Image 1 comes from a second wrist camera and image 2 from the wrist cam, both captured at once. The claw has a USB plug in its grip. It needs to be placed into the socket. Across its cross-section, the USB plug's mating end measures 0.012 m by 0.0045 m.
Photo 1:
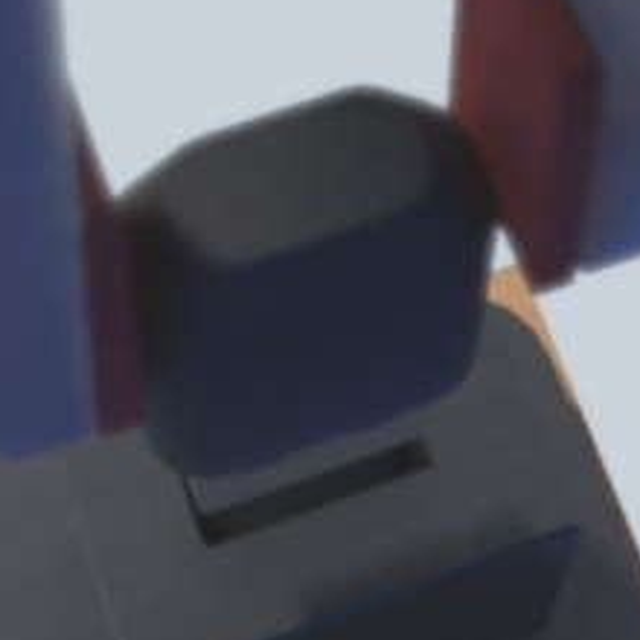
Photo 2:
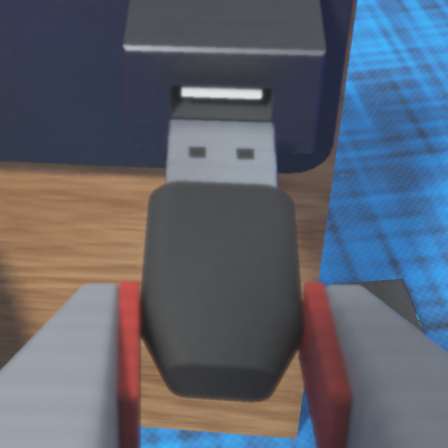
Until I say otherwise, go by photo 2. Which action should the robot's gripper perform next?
It's lined up and straight, so slide it straight in.
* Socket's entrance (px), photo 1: [306, 461]
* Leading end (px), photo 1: [305, 430]
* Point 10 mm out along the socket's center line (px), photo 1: [303, 405]
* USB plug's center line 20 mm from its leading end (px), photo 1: [300, 297]
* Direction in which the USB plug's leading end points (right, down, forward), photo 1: [-0.05, 0.42, 0.91]
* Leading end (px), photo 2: [220, 134]
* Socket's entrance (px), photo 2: [221, 103]
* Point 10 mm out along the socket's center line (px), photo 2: [220, 158]
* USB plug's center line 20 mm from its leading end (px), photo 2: [220, 265]
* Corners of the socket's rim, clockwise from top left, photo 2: [169, 85], [274, 88], [271, 120], [169, 116]
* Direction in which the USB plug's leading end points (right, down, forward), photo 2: [0.12, -0.61, 0.79]
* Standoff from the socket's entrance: 5.8 mm
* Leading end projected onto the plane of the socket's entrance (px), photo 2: [221, 103]
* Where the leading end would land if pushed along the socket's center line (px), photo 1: [307, 462]
